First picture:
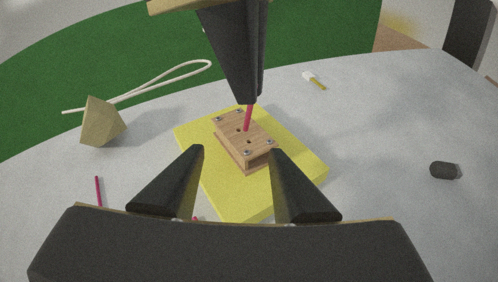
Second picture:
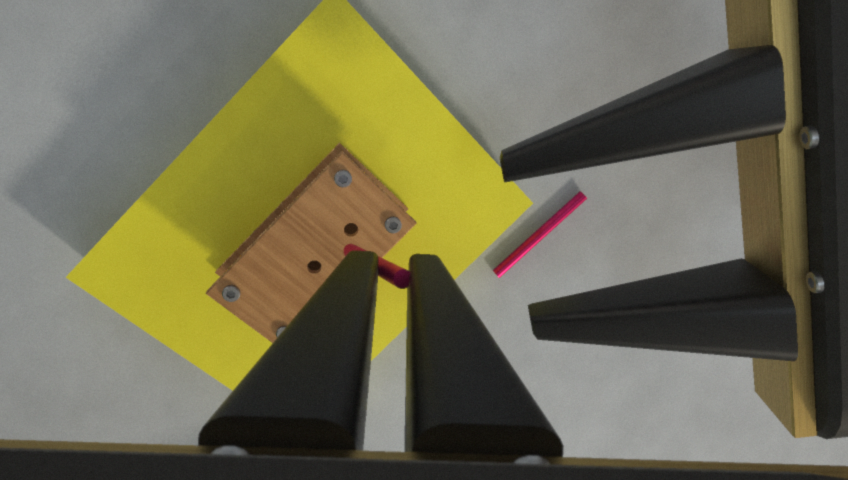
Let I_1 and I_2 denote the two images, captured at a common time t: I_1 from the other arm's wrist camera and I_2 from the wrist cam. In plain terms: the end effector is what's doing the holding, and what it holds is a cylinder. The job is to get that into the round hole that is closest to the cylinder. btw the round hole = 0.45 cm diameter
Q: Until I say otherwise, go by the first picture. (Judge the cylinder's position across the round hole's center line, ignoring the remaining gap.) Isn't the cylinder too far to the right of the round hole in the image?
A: No

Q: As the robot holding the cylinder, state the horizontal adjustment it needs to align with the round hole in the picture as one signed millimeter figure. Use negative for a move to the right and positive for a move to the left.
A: -3 mm

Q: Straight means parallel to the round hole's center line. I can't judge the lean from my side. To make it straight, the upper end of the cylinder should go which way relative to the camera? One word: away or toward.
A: away

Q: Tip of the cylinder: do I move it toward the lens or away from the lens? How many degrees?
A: Toward the lens, 13.1°

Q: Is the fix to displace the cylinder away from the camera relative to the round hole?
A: No

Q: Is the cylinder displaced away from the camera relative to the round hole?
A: Yes

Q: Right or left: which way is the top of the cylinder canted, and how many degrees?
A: Right, 8.2 degrees
